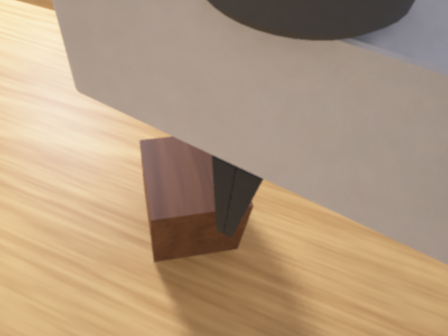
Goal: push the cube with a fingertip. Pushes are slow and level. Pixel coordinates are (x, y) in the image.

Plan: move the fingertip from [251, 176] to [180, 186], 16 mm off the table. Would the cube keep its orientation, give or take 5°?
No
